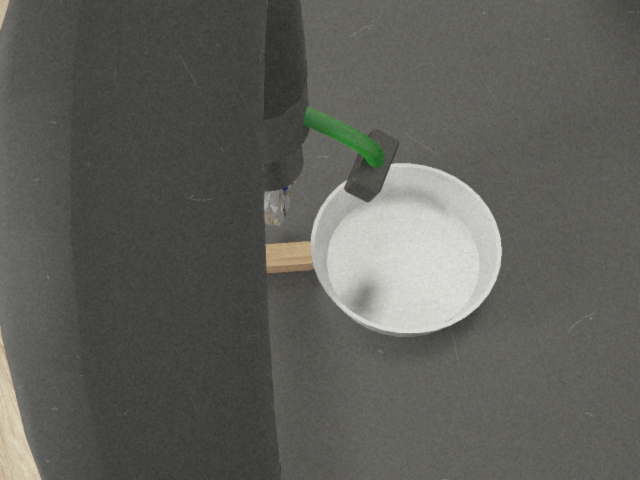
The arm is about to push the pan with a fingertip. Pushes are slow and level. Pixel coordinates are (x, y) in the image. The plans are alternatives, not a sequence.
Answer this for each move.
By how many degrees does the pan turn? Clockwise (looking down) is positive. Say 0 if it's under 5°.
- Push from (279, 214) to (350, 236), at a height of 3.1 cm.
0
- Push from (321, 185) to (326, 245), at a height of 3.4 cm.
-25
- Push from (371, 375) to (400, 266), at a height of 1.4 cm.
-6
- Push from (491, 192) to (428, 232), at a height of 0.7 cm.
0
